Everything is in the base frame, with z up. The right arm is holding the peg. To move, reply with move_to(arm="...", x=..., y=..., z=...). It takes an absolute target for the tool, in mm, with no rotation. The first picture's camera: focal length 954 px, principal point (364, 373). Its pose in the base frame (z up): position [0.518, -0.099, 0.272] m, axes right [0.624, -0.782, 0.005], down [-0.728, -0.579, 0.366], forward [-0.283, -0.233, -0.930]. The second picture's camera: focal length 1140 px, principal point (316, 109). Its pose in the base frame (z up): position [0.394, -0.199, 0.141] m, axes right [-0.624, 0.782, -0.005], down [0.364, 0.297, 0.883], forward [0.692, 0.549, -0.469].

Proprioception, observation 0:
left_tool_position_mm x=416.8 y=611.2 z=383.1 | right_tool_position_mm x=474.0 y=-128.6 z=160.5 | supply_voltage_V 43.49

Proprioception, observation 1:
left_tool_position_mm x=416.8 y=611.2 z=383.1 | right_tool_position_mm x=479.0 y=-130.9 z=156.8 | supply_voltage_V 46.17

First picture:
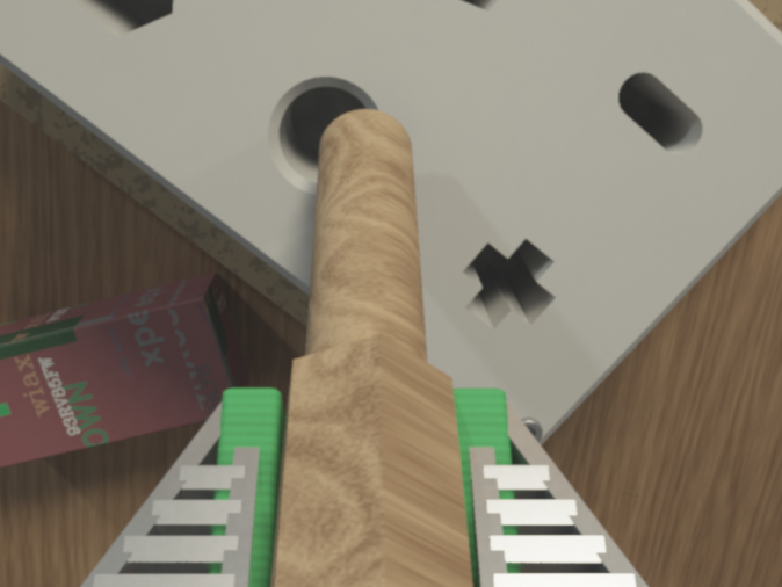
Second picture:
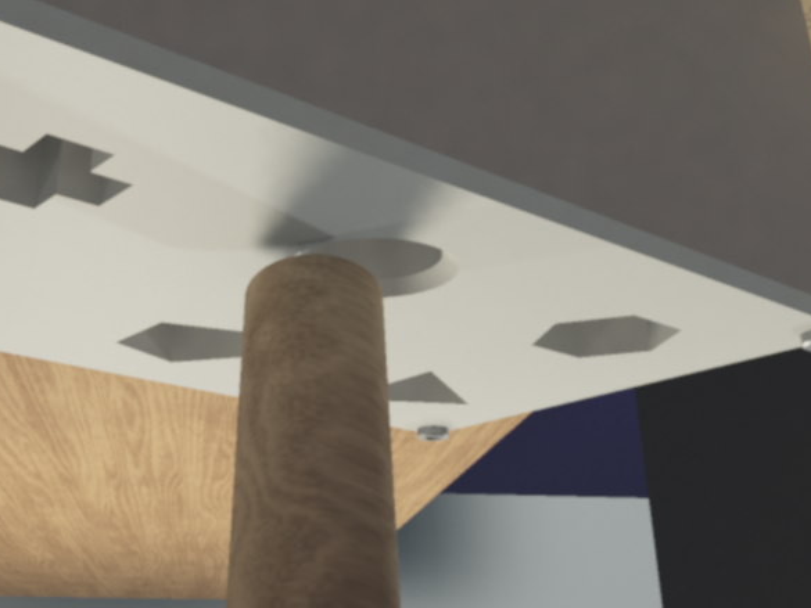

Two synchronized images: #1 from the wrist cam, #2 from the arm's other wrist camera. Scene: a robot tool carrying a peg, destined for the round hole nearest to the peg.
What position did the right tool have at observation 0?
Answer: x=474.0 y=-128.6 z=160.5
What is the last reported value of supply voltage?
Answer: 46.17 V
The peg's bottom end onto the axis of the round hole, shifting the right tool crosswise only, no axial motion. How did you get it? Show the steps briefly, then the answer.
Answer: Now at x=479.0 y=-130.9 z=156.8
Move by x=-3.0 y=6.9 z=0.0
x: 479.0 - 3.0 = 476.0
y: -130.9 + 6.9 = -124.0
z: 156.8 + 0.0 = 156.8
Answer: move_to(arm="right", x=476.0, y=-124.0, z=156.8)
